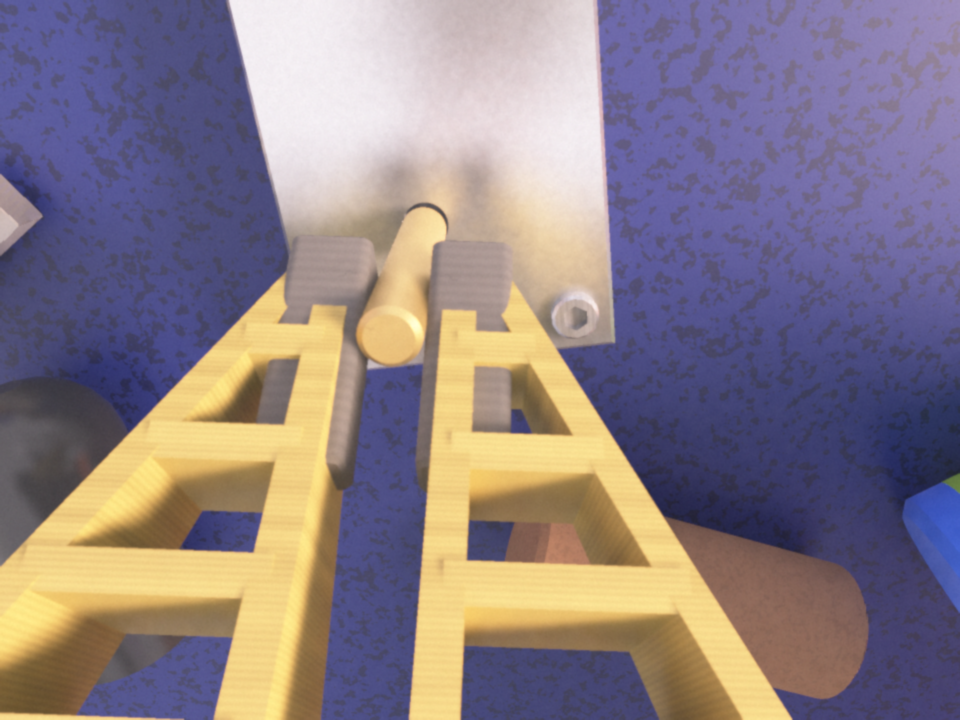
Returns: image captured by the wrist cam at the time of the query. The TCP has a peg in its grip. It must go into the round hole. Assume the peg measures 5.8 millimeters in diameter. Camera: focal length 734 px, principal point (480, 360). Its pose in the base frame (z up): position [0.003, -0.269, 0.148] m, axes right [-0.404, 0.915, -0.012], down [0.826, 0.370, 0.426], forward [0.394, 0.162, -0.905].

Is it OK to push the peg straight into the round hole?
Yes. It's lined up and straight, so guide it straight in.
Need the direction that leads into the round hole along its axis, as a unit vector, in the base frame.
[0.00, 0.00, -1.00]
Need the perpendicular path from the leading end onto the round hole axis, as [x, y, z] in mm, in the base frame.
[-0.2, 0.0, 0.0]
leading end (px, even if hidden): (424, 228)
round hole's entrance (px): (425, 225)
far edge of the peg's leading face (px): (419, 244)
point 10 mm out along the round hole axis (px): (419, 246)
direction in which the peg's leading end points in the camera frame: [0.01, -0.42, 0.91]
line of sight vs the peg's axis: 16°
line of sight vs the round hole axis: 16°
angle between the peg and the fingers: 35°
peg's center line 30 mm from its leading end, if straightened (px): (399, 311)
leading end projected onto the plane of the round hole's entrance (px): (425, 226)
